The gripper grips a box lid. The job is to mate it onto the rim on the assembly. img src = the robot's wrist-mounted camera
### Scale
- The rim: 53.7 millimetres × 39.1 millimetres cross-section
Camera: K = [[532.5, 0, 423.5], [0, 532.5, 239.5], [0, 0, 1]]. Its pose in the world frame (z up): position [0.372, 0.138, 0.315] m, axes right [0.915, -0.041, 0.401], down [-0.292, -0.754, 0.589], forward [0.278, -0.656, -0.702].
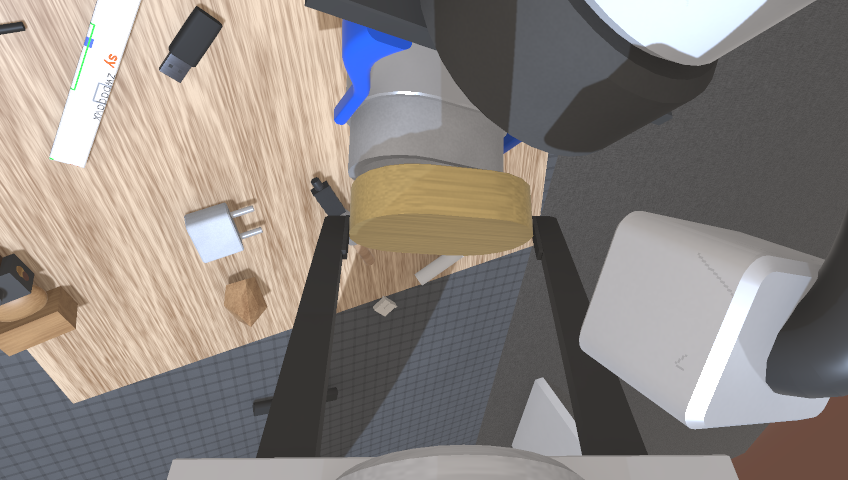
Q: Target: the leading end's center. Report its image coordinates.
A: (440, 193)
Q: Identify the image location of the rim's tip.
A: (426, 179)
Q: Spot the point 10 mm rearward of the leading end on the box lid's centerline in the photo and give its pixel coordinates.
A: (440, 222)
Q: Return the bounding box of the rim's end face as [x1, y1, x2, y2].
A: [348, 155, 502, 198]
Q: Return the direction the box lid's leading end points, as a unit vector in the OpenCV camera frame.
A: [0.00, -0.96, 0.28]
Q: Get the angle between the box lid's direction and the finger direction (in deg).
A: 27 degrees
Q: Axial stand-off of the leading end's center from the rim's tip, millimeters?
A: 7.3 mm
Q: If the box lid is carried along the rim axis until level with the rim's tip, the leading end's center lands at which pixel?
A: (441, 171)
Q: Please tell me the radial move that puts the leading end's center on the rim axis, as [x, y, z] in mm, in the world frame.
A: [-2.2, -6.8, -7.1]
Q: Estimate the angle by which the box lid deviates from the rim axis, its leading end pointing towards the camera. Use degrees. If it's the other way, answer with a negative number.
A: -5
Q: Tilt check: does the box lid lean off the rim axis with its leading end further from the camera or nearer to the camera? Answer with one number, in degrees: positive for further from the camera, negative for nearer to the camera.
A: +5
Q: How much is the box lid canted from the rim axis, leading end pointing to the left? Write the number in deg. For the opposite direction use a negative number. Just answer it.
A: +2
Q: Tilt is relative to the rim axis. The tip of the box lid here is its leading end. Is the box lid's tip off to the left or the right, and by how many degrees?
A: The left, 2°
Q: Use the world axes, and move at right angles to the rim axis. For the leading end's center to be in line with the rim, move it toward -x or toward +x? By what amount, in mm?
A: -x, 2.2 mm
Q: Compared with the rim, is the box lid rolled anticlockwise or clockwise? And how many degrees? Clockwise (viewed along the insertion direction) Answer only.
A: anticlockwise, 16 degrees
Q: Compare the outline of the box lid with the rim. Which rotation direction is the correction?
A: Clockwise
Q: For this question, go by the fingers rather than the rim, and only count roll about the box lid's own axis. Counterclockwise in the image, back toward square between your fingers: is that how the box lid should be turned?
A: Yes
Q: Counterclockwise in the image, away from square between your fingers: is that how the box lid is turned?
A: No
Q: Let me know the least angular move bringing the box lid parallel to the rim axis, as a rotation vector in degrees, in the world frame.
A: [5, -2, 1]
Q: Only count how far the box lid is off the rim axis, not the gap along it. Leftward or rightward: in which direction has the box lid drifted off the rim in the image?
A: Rightward
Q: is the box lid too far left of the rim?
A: no
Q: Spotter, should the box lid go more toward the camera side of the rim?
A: No
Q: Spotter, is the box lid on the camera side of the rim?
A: Yes
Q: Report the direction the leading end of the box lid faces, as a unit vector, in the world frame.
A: [0.35, 0.54, -0.76]
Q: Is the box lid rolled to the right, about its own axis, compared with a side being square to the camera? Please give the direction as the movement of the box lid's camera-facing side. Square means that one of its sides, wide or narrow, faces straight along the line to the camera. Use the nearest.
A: yes
